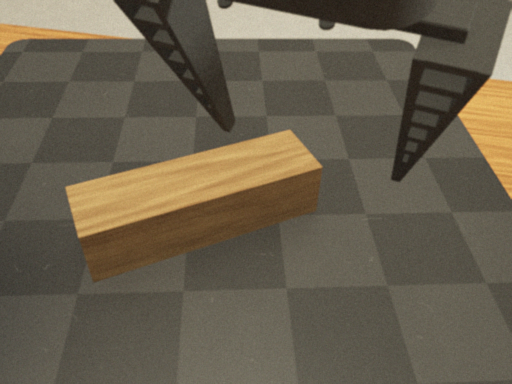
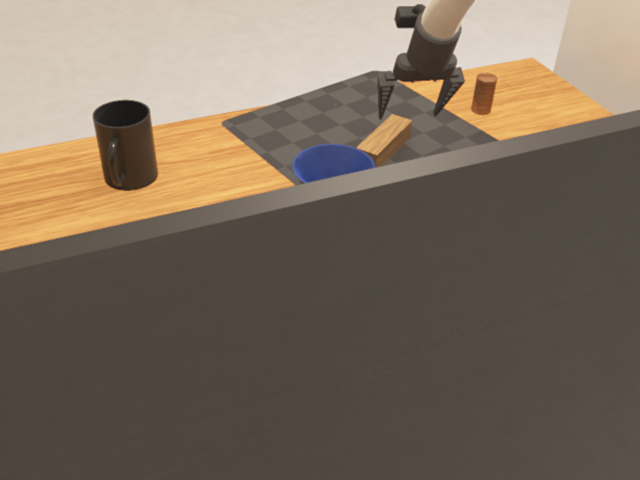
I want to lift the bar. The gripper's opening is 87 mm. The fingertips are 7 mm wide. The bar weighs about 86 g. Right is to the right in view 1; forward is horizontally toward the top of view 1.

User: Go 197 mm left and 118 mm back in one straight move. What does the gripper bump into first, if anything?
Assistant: The bowl
